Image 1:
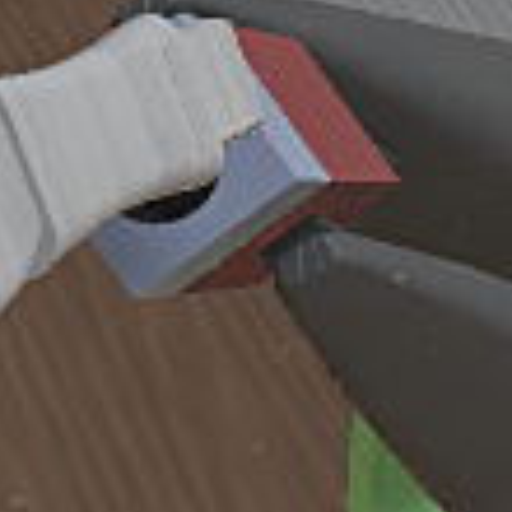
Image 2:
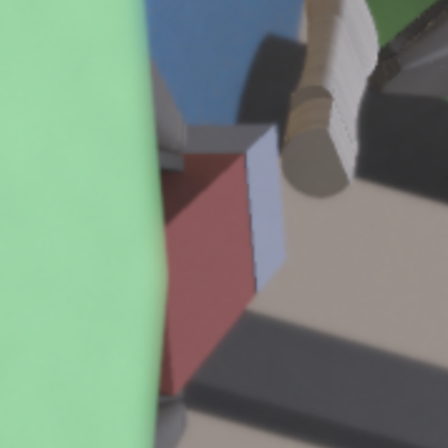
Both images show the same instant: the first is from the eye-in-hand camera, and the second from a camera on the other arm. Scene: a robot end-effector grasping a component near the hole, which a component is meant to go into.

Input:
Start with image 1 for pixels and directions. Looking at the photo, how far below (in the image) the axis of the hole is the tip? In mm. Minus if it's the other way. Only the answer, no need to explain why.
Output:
-4

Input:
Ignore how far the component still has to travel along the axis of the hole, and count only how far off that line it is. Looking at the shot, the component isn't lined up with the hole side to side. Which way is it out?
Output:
Right

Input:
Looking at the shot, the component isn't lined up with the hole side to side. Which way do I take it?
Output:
Left

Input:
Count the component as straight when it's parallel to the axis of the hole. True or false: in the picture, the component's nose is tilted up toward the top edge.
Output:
True

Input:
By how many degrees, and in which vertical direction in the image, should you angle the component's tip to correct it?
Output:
10° down

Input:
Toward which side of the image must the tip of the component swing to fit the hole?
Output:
Left

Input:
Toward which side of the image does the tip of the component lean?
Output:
Right

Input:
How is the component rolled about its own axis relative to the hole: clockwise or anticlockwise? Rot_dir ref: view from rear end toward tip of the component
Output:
Clockwise

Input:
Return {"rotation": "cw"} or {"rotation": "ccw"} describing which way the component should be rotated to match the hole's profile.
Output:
{"rotation": "ccw"}
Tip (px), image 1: (216, 80)
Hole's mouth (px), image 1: (155, 156)
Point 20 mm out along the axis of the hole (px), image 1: (59, 152)
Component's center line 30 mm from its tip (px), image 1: (24, 167)
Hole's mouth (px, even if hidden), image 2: (211, 192)
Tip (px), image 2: (319, 163)
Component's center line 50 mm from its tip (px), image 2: (342, 16)
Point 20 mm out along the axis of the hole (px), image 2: (268, 137)
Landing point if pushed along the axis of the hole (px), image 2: (294, 191)
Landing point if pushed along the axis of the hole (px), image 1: (255, 85)

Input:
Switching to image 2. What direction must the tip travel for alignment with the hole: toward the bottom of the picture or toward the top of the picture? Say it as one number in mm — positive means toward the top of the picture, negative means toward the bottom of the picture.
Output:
0

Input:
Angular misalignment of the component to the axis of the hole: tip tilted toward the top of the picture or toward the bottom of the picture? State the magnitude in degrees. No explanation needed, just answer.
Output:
Down, 5°

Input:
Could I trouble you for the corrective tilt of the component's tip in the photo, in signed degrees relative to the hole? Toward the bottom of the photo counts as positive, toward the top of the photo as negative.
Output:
-5°
